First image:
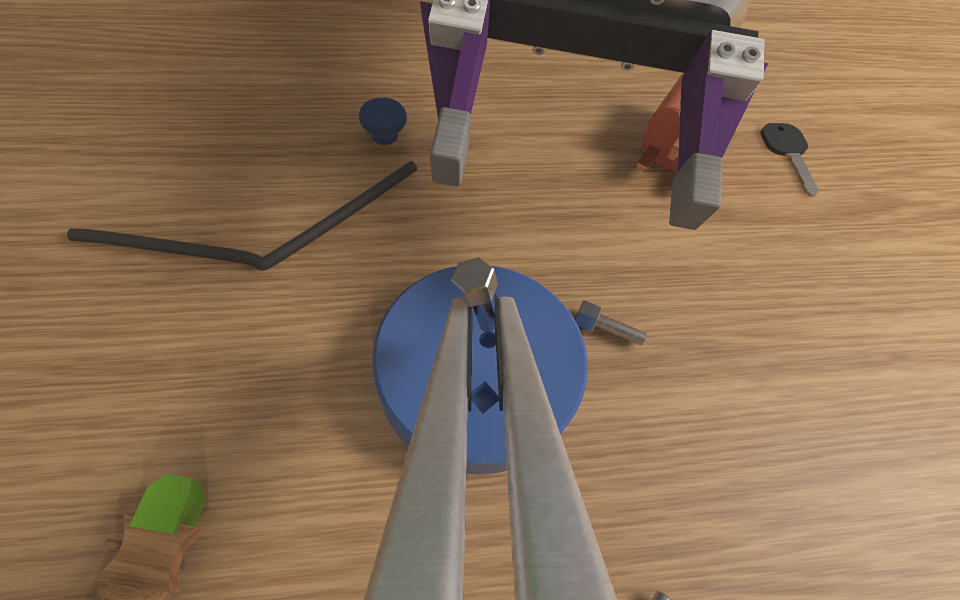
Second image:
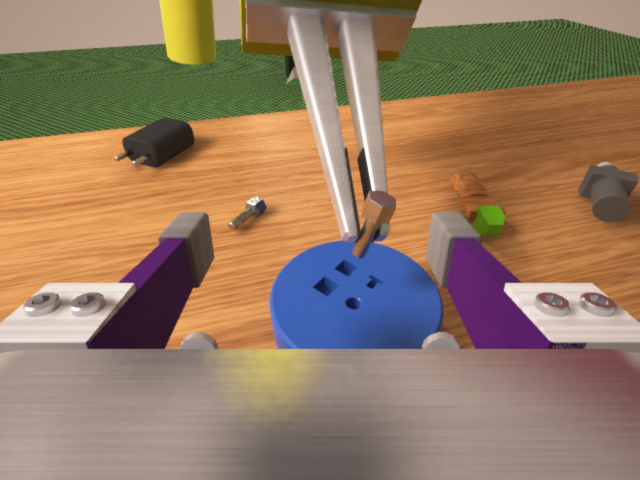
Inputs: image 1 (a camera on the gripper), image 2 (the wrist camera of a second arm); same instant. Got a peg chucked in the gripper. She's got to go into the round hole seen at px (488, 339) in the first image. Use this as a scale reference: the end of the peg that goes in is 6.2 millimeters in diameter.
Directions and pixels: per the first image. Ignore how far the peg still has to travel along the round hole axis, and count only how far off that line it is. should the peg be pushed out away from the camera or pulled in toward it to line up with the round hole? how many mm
pushed out away from the camera, 7 mm

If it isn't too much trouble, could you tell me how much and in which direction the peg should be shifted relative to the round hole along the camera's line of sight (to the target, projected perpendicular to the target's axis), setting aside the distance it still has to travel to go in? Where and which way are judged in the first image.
7 mm away from the camera

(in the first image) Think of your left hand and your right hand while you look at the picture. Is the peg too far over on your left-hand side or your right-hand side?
It's too far over on the left-hand side.

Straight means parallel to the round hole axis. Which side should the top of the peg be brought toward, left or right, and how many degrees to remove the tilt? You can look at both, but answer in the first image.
Right, 15°

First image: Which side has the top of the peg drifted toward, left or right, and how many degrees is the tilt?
Left, 15°
